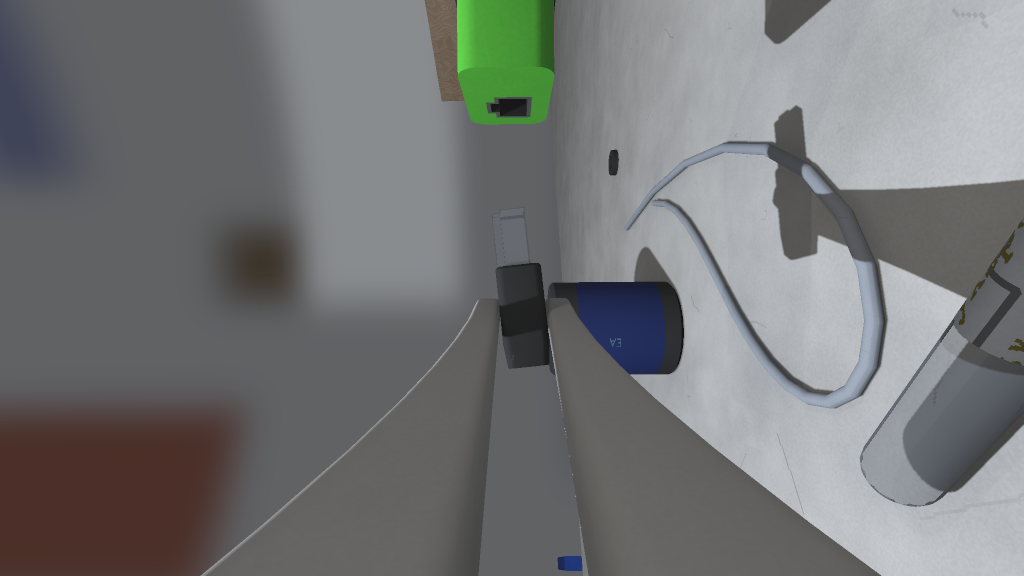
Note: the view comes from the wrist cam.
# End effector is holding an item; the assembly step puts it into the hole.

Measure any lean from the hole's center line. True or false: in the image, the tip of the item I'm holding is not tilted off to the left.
False
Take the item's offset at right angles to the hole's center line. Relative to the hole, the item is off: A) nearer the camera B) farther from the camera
B
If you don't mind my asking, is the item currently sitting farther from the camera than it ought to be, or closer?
farther
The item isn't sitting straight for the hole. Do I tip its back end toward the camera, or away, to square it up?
Away
